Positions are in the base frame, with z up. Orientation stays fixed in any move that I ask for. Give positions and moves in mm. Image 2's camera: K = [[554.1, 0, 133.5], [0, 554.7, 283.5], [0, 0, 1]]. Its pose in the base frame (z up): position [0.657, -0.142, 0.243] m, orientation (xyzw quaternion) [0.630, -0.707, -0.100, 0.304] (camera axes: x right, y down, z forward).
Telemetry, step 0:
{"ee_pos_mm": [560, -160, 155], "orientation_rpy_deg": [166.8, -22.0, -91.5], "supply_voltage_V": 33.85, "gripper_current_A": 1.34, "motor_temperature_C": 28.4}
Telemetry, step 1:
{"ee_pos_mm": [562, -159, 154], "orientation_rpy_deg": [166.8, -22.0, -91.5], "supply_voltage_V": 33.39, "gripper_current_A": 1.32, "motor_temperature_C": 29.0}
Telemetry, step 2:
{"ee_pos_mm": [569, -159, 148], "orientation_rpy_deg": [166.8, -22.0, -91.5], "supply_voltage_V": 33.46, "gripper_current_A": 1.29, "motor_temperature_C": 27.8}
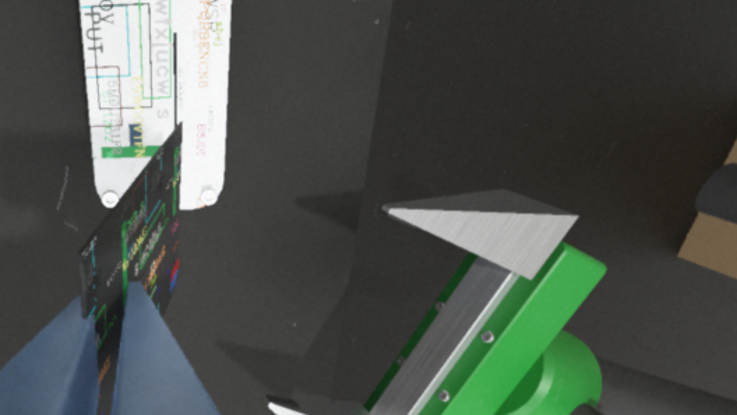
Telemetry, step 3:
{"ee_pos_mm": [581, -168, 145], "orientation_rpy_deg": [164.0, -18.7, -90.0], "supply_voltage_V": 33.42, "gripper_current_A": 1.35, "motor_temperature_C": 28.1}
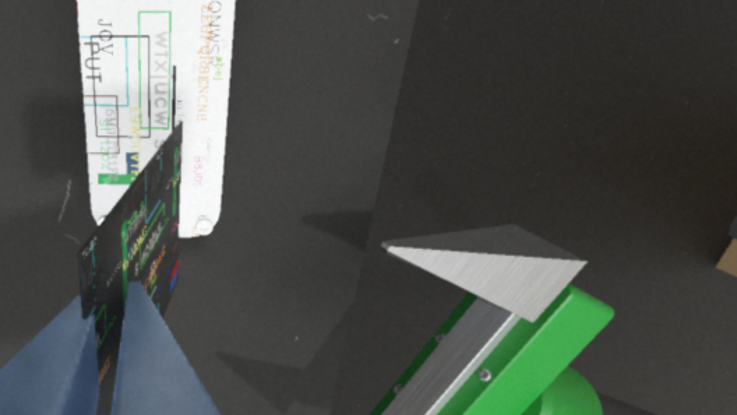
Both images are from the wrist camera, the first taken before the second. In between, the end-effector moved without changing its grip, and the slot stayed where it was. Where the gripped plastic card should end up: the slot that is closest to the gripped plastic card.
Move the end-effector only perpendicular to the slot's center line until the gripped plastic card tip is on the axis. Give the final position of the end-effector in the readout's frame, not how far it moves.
[590, -165, 144]

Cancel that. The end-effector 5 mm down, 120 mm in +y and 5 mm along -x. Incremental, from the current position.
[-5, 120, -5]

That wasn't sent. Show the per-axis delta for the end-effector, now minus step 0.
[21, -8, -10]
